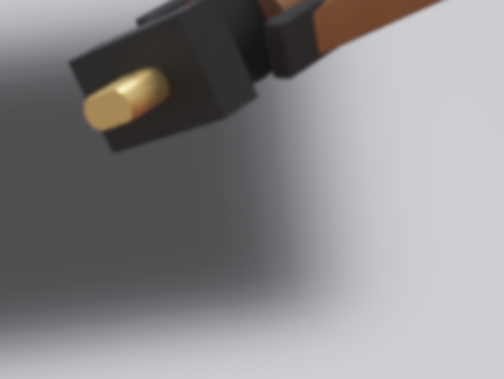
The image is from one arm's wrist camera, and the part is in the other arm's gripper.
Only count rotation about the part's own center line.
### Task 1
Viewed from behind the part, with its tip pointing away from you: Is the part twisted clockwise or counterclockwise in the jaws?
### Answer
Clockwise
